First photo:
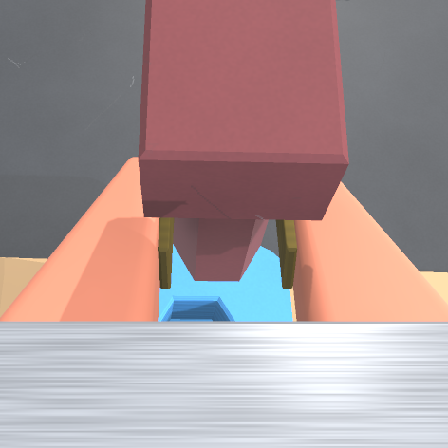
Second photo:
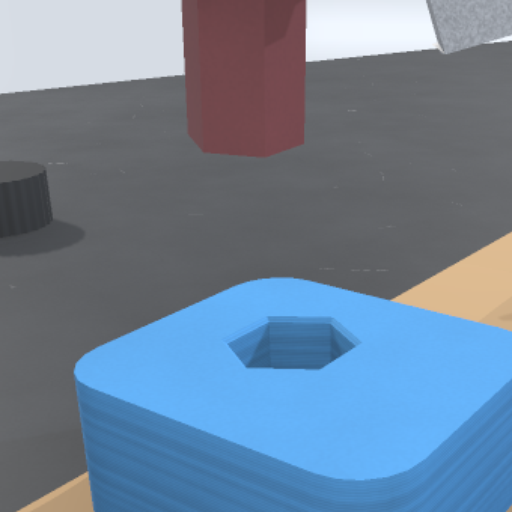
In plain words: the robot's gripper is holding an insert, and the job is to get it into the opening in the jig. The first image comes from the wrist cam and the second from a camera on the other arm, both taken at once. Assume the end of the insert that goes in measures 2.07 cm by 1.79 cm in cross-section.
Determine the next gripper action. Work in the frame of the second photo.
Swing the insert's top 2 degrees left and 7 degrees to the far side, pivoting on its leading end. Move the insert 6.4 mm right and 7.9 mm to the near side. Then guide it straight in.
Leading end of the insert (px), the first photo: [216, 244]
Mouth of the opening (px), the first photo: [196, 335]
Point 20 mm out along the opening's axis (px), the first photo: [203, 309]
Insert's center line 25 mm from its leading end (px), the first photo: [222, 203]
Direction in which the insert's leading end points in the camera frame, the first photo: [-0.04, 0.42, 0.91]
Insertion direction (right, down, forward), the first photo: [-0.10, 0.51, 0.85]
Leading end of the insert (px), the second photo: [245, 138]
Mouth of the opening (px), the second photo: [291, 340]
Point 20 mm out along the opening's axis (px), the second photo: [287, 237]
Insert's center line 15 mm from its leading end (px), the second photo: [244, 52]
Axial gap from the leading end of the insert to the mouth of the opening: 35.9 mm
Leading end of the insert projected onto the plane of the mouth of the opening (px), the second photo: [256, 325]
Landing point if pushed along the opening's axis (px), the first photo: [202, 300]
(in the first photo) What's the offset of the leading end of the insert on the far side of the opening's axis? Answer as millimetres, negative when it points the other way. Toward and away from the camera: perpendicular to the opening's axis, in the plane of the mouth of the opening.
10.2
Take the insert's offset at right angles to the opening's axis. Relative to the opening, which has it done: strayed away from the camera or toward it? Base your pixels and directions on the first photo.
away
